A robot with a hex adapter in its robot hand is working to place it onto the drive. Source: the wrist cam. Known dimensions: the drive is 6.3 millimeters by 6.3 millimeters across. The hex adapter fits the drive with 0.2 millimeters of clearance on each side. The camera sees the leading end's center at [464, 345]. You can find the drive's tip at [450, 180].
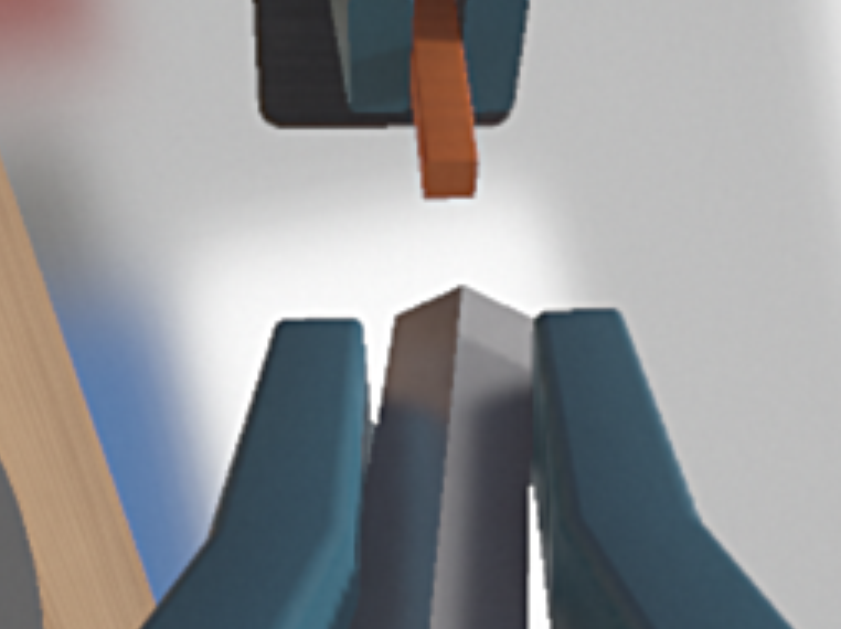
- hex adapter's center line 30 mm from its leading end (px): [442, 593]
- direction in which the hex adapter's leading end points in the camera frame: [0.04, -0.64, 0.77]
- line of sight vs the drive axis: 46°
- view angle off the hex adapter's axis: 39°
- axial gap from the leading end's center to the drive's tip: 29.8 mm
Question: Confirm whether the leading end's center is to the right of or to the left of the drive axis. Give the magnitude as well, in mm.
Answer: left, 0.7 mm
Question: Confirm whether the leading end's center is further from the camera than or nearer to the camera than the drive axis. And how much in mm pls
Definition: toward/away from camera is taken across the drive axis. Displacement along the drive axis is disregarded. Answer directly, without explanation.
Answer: nearer, 8.2 mm
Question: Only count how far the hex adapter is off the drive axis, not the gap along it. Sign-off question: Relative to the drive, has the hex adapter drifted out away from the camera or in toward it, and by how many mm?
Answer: In toward the camera, 8.2 mm
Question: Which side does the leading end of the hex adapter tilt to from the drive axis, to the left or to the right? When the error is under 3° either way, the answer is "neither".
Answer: right
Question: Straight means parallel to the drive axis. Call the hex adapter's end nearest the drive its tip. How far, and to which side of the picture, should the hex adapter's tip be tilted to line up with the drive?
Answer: 7° to the left
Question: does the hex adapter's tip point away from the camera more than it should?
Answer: yes
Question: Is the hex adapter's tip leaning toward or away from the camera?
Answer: It's leaning away from the camera.
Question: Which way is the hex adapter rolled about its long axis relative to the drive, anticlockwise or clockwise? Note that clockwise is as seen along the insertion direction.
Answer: anticlockwise
